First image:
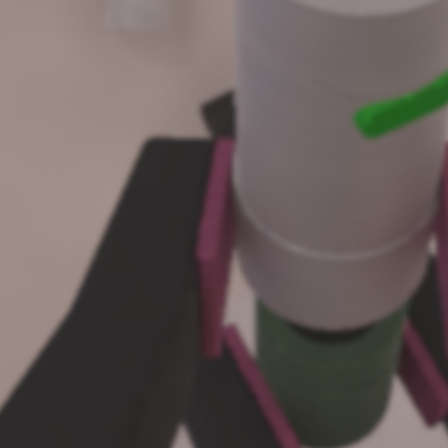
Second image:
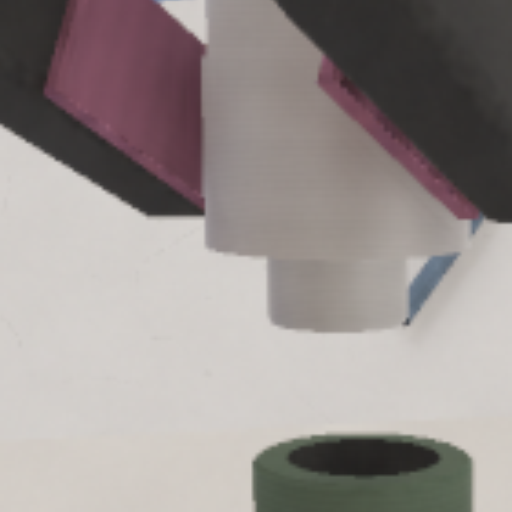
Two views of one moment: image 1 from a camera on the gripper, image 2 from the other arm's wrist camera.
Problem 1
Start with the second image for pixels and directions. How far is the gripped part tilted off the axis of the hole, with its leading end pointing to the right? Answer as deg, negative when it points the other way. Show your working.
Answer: Leading end at x=338, y=321
10 mm back along its center line: x=337, y=185
If it were straight, that would be at x=337, y=185
The difference has a component of 0.0 px to the left
At about 13.74 px/mm, that's 0.0 / 13.74 = 0.0 mm
Its tail end leans asin(0.0 / 10) = 0° that way
Final answer: 0
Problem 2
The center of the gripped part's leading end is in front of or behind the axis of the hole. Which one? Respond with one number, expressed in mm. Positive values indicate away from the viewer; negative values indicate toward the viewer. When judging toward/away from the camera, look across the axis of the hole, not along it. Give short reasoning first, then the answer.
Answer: The second image: leading end at x=338, y=321, hole at x=363, y=456
The first image: leading end at x=329, y=269, hole at x=331, y=296
Let g be the gap along the axis, d the offset away from the second image's camera, and s the offset to the right in the second image
s ≈ -1.9 mm
In the second image it looks 10.0 mm out along the axis: 0.97 g + 0.24 d = 10.0
In the first image it looks 2.7 mm out along the axis: 0.48 g + 0.72 d + 0.5 s = 2.7
Solving: g = 10.8 mm, d = -2.2 mm
Final answer: -2.2
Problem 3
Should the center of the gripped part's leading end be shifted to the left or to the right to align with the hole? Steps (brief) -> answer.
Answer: Leading end at x=338, y=321, hole at x=363, y=456
Gap along the axis ≈ 10.9 mm
Pushed straight in, it lands at x=338, y=463
Its miss has a component of 25.4 px to the left
Scale that way ≈ 13.04 px/mm
Offset = 25.4 / 13.04 = 1.9 mm
Final answer: right
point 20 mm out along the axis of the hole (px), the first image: x=339, y=199
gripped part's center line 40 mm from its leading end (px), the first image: x=350, y=20
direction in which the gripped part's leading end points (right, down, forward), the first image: [-0.05, 0.62, 0.78]
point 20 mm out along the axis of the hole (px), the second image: x=364, y=196
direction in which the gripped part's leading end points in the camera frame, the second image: [-0.01, 0.97, 0.23]
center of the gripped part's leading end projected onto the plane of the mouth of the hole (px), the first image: x=325, y=318
